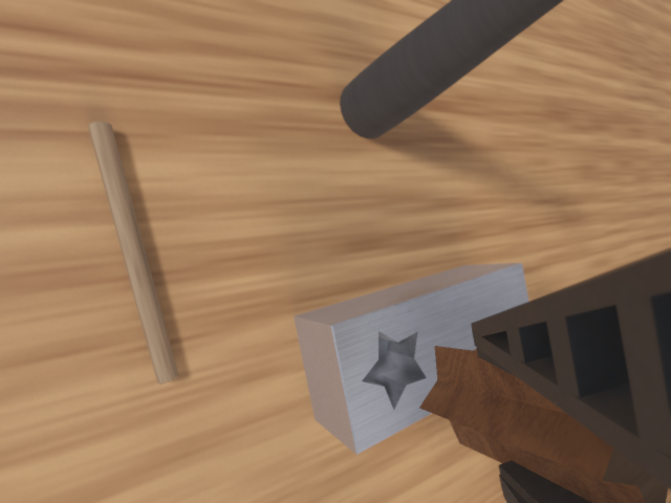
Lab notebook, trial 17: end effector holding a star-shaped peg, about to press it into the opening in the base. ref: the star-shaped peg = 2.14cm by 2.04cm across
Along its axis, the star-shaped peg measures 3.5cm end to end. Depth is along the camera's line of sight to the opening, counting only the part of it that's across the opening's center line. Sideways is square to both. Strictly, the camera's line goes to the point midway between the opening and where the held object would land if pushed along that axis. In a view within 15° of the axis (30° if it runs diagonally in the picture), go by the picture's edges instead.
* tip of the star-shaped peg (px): (458, 388)
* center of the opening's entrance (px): (396, 366)
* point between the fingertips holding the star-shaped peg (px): (520, 400)
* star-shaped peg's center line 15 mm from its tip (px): (517, 404)
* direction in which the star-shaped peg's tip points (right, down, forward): [-0.41, 0.15, 0.90]
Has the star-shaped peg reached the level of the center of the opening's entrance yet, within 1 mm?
no
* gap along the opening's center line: 22.5 mm
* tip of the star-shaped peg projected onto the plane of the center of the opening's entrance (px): (396, 366)
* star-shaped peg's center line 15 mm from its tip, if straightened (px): (521, 410)
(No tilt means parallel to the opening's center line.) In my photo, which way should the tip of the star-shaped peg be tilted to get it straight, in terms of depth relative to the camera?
Toward the camera
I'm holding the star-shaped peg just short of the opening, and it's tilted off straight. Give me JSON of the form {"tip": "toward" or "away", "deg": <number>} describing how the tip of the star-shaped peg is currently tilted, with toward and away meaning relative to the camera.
{"tip": "away", "deg": 6}
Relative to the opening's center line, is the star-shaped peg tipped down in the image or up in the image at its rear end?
up
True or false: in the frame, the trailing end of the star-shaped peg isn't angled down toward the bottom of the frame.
True
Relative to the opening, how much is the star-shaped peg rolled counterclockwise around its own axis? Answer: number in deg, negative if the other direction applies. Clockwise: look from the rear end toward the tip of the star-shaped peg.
0
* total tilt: 6°
